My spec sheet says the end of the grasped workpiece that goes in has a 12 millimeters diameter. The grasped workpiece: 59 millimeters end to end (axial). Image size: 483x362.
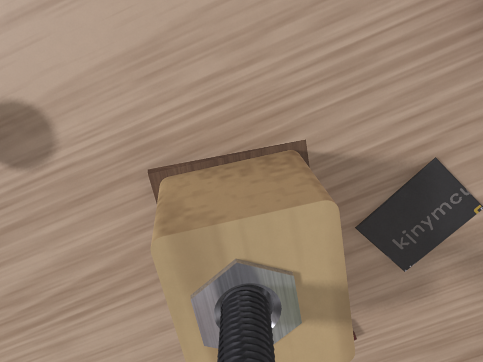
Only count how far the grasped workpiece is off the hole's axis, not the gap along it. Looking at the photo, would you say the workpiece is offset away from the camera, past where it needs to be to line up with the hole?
No
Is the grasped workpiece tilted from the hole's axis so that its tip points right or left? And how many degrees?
6° right
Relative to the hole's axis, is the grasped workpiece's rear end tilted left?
yes
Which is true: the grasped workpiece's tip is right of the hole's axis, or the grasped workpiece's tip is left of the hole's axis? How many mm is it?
0.3 mm left
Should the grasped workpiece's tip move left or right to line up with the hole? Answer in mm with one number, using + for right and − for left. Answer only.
0.3
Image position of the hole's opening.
(247, 311)
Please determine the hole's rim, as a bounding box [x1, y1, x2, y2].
[220, 289, 274, 333]
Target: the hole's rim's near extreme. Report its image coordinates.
(243, 289)
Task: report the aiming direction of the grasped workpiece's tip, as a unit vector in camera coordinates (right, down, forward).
[0.00, -0.37, 0.93]
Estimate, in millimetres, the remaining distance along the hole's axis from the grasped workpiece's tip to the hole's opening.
0.8 mm
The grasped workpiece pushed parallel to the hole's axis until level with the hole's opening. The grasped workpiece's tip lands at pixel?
(245, 304)
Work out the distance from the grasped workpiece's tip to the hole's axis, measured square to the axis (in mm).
2.5
